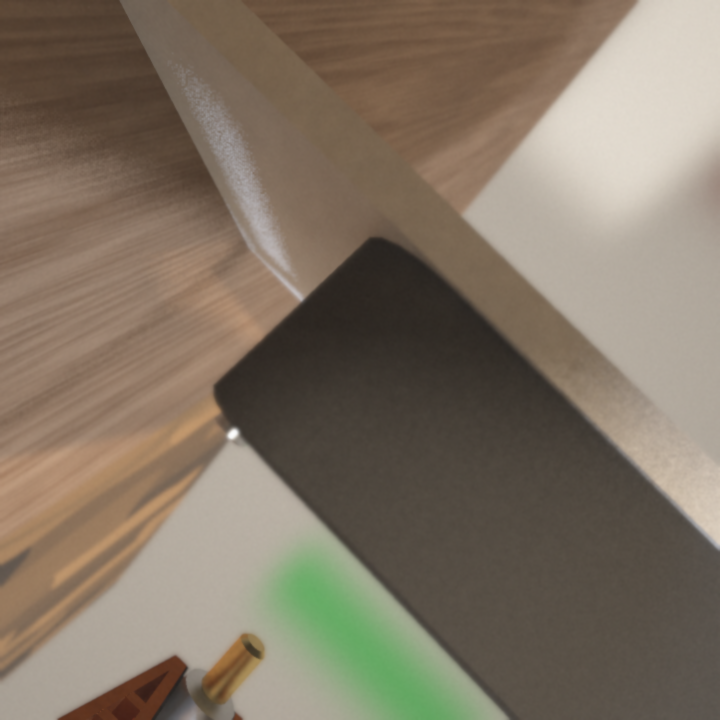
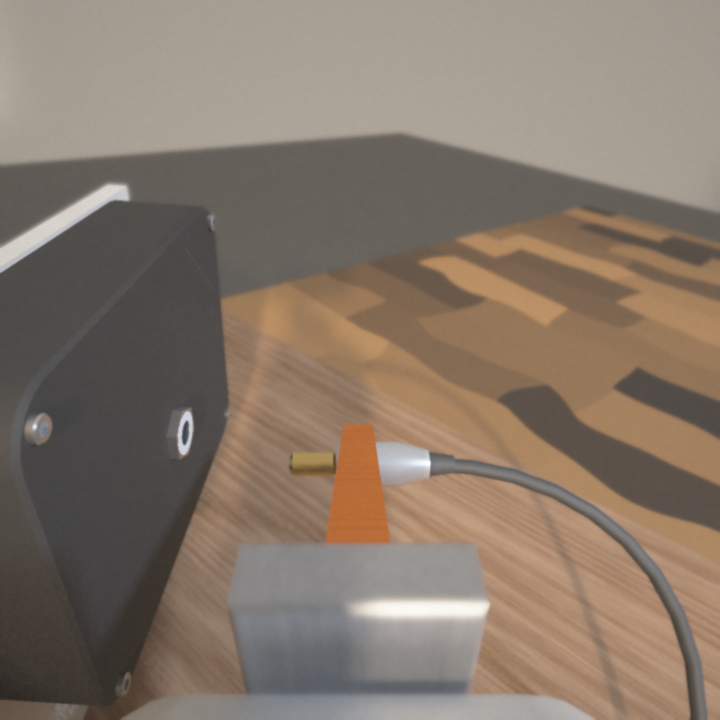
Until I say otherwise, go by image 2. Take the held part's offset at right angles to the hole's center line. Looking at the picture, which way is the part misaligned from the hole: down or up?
Down
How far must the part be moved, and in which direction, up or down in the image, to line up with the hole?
5.6 mm up
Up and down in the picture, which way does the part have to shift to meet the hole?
Up
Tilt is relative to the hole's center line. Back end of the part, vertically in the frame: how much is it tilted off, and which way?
4°, up
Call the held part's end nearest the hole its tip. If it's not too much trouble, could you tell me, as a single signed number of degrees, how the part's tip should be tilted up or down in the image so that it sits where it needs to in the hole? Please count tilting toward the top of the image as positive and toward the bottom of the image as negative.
+4°
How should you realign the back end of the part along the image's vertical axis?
Tilt it down
